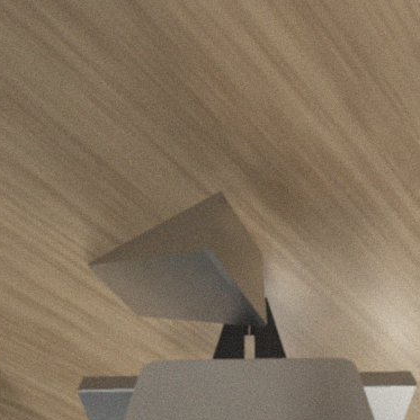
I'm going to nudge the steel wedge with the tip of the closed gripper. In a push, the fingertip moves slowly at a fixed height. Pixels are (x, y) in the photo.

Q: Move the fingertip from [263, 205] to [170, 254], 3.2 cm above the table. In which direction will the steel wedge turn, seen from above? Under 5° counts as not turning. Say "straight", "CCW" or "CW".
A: CCW

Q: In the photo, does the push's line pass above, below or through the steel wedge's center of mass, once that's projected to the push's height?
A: Above it

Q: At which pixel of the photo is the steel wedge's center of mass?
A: [189, 267]

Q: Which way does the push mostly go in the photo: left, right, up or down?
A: left
